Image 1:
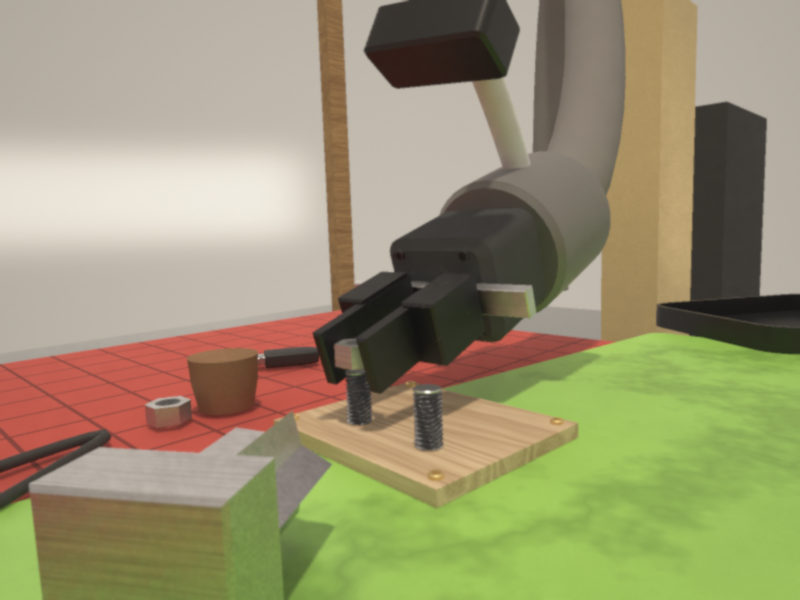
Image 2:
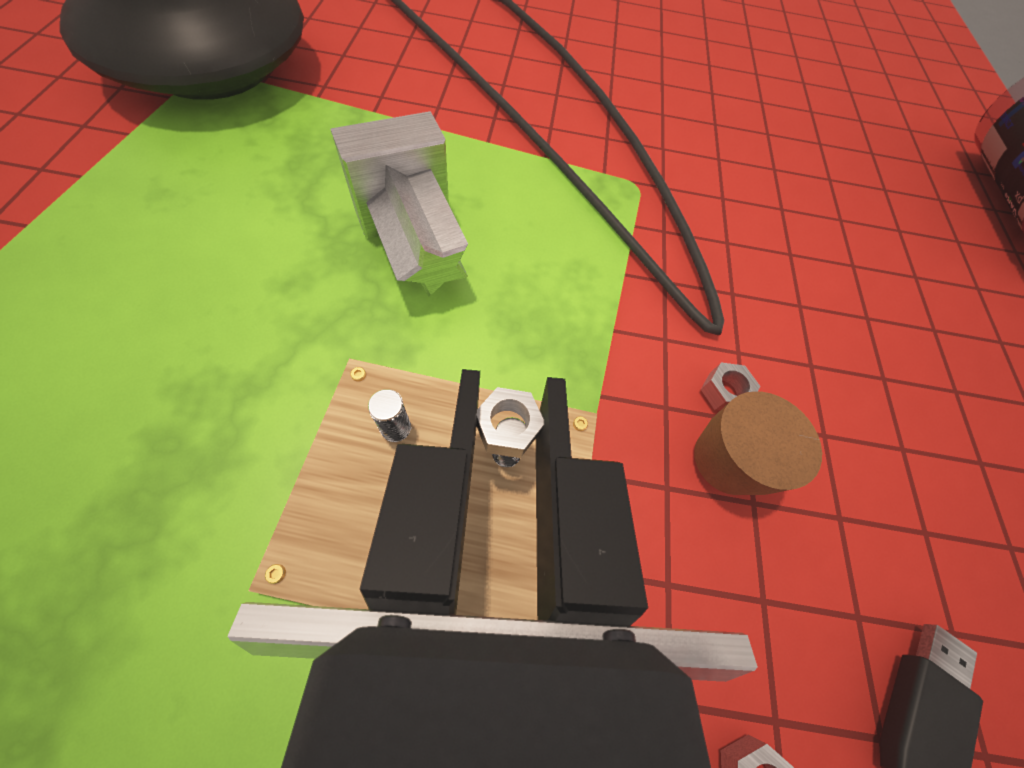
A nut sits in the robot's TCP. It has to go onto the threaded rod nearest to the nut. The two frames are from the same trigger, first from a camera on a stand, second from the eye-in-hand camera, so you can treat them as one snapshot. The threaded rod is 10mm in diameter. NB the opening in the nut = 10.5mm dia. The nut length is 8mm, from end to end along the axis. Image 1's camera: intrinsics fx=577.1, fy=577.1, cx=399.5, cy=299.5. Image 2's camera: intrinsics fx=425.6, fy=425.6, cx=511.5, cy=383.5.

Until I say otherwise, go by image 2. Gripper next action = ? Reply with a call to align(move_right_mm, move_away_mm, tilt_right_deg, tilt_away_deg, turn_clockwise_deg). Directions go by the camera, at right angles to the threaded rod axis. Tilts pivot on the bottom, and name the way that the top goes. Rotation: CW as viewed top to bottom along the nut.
align(1.5, 0.0, 0, 0, 0)
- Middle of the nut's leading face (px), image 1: (359, 364)
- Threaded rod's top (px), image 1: (357, 370)
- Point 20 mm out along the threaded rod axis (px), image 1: (355, 318)
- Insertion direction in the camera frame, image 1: [0.03, 0.99, 0.12]
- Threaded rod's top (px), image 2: (512, 432)
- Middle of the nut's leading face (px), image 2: (507, 428)
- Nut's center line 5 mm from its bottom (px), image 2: (509, 422)
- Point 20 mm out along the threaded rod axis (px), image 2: (519, 405)
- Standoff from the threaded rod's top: 2.5 mm
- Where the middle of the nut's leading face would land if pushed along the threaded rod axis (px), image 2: (506, 431)
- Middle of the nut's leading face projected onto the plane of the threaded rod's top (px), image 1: (360, 370)
